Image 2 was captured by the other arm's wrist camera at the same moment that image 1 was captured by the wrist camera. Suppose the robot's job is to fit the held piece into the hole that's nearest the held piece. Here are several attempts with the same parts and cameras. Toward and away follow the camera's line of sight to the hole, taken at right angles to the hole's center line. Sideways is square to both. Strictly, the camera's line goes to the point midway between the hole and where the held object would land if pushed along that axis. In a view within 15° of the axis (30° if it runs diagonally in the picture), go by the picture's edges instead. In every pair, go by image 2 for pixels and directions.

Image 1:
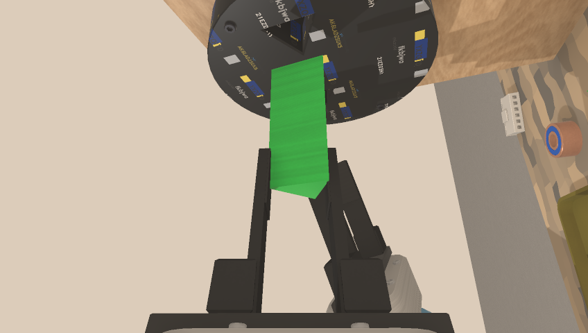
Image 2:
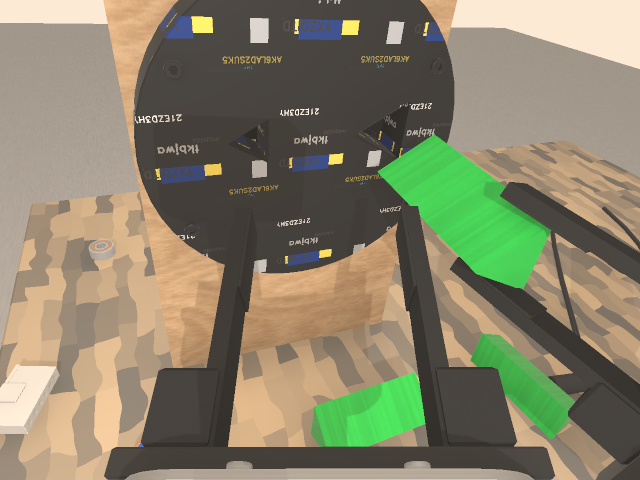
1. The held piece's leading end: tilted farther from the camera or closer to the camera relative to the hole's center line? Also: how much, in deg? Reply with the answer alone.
Closer, 2 degrees
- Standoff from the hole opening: 0.026 m

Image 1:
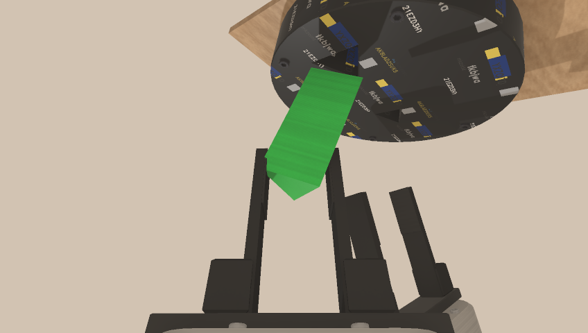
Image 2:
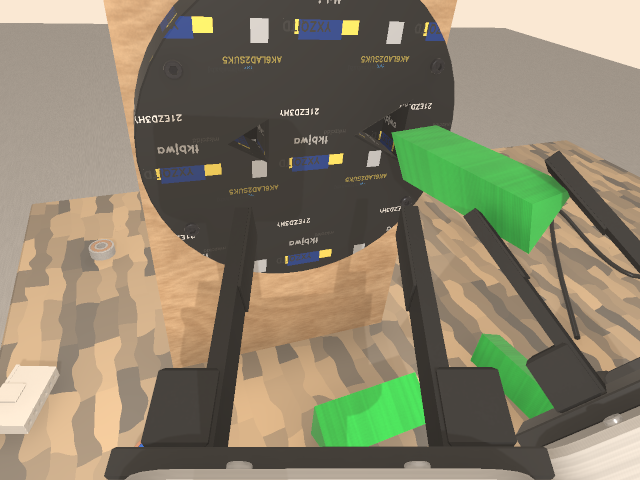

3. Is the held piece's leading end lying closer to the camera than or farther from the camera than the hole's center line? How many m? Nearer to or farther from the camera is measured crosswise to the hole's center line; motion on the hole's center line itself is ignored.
Farther, 0.002 m

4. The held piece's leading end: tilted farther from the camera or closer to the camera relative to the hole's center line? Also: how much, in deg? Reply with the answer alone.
Closer, 12 degrees
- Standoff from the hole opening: 0.015 m

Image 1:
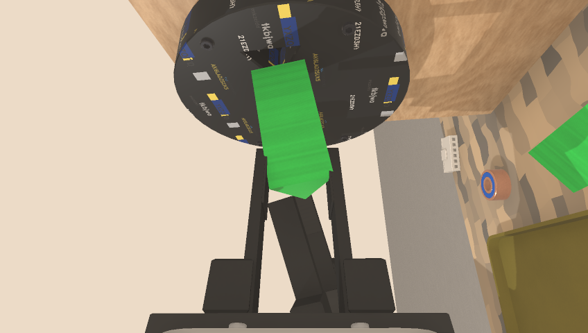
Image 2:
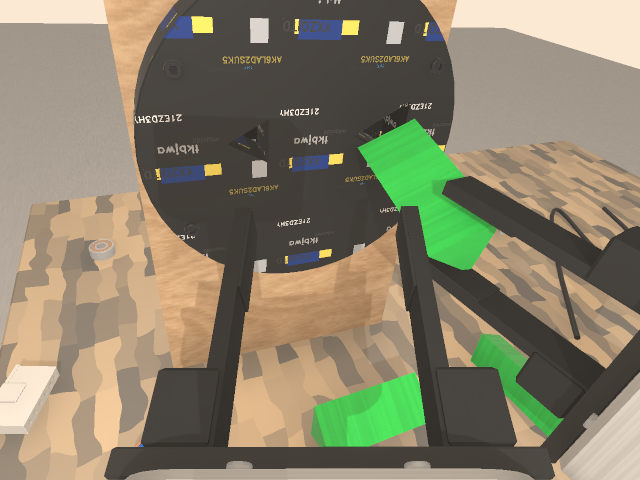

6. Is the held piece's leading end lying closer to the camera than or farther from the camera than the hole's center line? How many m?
Closer, 0.001 m

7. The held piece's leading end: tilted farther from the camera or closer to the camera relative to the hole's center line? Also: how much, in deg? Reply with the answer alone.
Closer, 7 degrees
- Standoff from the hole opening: 0.007 m
